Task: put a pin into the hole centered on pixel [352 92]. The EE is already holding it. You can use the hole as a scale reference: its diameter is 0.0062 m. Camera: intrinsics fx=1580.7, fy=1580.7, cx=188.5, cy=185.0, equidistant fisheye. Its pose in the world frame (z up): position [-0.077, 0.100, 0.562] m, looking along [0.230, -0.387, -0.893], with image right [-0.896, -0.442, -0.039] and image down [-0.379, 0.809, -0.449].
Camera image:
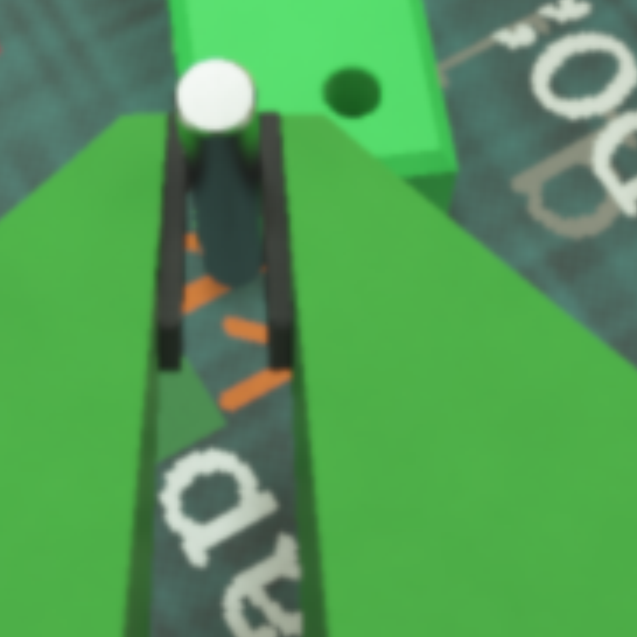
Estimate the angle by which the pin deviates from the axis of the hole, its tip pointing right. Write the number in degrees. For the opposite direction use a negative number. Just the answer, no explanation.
0

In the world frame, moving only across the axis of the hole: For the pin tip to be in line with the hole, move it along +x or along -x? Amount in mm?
1 mm -x

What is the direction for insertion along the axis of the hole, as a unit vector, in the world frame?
[0.00, 0.00, -1.00]

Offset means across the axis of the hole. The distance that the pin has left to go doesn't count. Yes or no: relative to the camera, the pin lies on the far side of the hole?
No

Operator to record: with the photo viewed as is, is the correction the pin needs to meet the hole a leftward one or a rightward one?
Rightward

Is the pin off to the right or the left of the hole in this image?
The left

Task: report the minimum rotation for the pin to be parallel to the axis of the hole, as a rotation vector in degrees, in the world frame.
[8, 3, 0]

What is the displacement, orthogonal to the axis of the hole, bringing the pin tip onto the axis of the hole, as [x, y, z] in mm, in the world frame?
[-0.5, -27.6, 0.0]

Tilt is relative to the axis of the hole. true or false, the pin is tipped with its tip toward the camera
false

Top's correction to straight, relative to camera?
8° away from the camera.

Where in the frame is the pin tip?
(233, 259)

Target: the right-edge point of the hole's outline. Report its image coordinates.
(381, 93)

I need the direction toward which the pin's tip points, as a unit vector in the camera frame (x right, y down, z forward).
[0.06, 0.31, 0.95]

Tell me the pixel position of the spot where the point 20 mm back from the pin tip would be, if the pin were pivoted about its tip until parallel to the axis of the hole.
(230, 157)

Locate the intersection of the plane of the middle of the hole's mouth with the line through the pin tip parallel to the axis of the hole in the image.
(235, 310)

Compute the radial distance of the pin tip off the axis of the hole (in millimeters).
28
